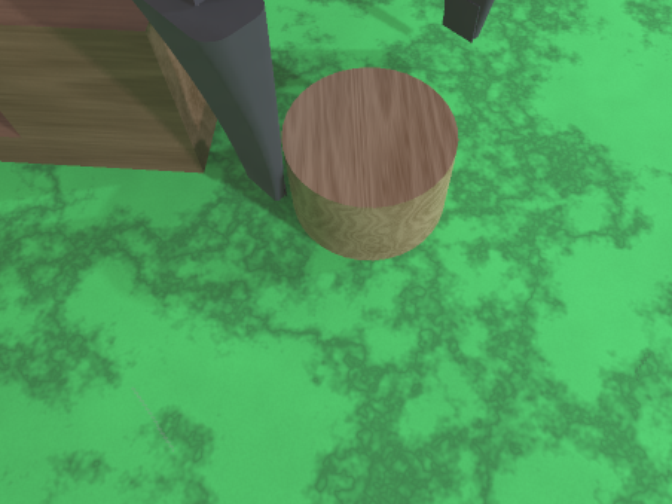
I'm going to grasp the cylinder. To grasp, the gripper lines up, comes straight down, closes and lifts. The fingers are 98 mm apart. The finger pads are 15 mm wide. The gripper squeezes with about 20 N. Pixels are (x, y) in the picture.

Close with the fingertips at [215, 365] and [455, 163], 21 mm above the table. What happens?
A finger hits the cylinder on the way in.
